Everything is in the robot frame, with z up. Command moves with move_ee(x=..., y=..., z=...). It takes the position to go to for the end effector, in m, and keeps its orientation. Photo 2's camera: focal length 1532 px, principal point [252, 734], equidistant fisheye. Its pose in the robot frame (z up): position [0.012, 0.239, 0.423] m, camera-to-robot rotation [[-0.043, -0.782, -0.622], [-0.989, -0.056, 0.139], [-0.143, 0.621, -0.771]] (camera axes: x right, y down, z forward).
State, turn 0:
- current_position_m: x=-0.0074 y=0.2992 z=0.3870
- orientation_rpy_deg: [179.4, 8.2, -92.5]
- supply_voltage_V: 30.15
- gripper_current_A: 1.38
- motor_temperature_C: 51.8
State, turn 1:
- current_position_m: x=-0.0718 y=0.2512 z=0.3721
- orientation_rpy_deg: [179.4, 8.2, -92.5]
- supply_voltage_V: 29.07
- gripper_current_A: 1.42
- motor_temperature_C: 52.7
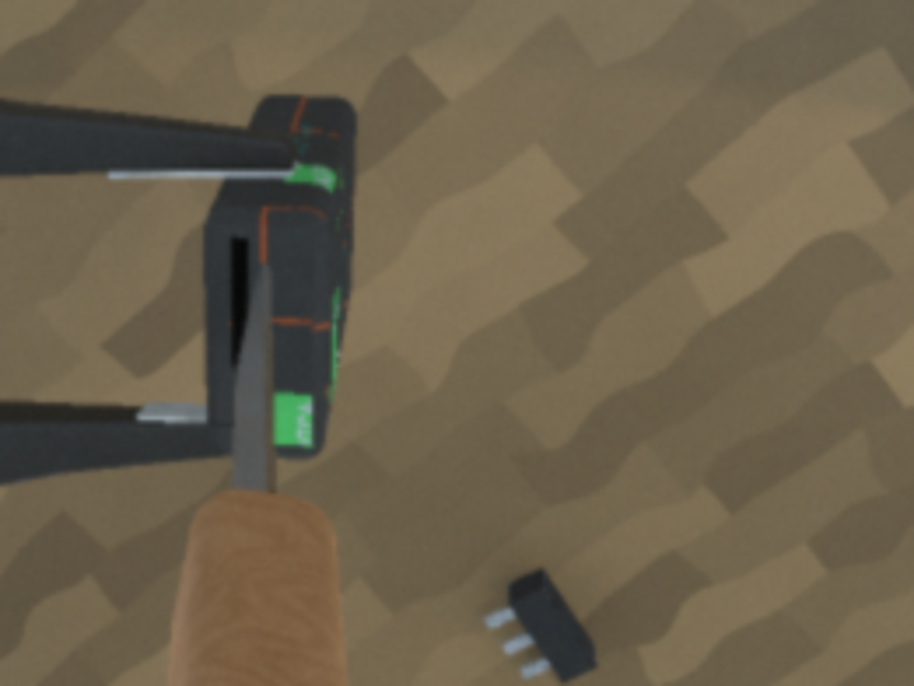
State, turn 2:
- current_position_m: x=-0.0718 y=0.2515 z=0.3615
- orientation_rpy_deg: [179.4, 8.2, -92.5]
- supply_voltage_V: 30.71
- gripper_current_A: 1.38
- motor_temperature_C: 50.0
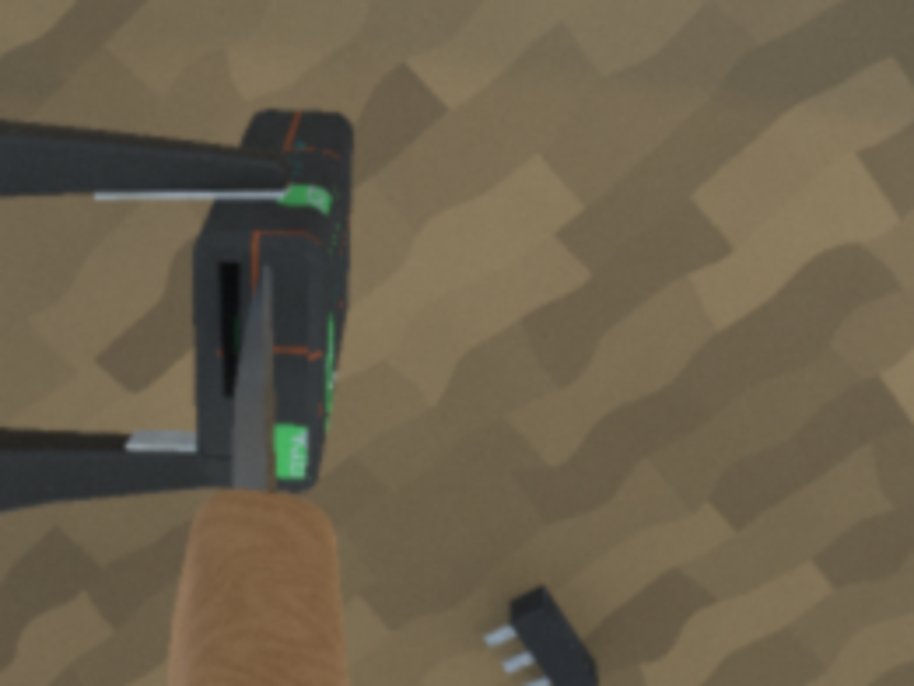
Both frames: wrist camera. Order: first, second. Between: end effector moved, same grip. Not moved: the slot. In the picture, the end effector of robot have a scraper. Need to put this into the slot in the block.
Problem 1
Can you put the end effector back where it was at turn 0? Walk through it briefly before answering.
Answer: Now at x=-0.0718 y=0.2515 z=0.3615
Move by x=0.0644 y=0.0477 z=0.0255
x: -0.0718 + 0.0644 = -0.0074
y: 0.2515 + 0.0477 = 0.2992
z: 0.3615 + 0.0255 = 0.3870
=> move_ee(x=-0.0074, y=0.2992, z=0.3870)

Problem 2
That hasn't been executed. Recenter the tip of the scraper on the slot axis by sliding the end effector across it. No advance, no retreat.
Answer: move_ee(x=-0.0754, y=0.2549, z=0.3616)
